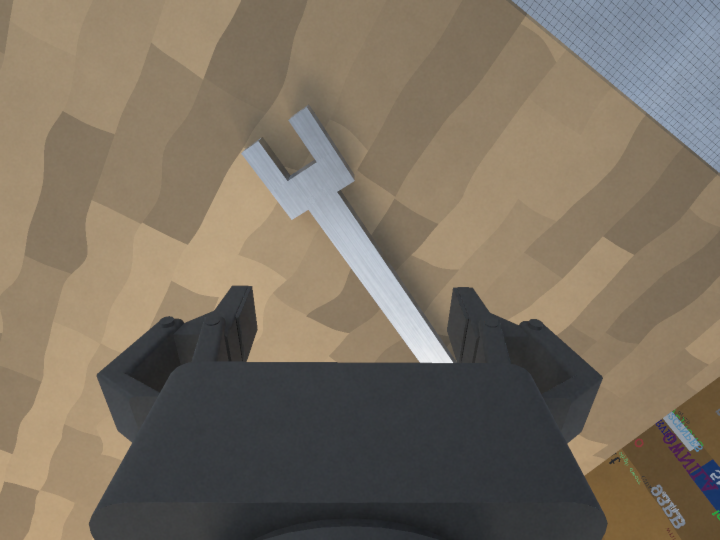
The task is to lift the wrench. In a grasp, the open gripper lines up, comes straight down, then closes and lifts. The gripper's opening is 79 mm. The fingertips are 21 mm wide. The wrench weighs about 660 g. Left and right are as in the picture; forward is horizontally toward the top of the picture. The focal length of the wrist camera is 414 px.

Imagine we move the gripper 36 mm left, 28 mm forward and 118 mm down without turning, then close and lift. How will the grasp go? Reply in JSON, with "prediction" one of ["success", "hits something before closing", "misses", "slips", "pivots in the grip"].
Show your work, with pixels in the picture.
Open fingertips: (232, 163) and (359, 165)
Their height above the table: 6 mm
Way in: clear.
The fingers overlap it by 7 mm from their tips.
Width at the pads: 67 mm
Once gripped, the pads press on it head-on.
Weight: about 660 g
Center of mass: (378, 275), 93 mm horizontally from the middle of where it's gripped
That's more twist than the pads can resist.
Answer: {"prediction": "pivots in the grip"}
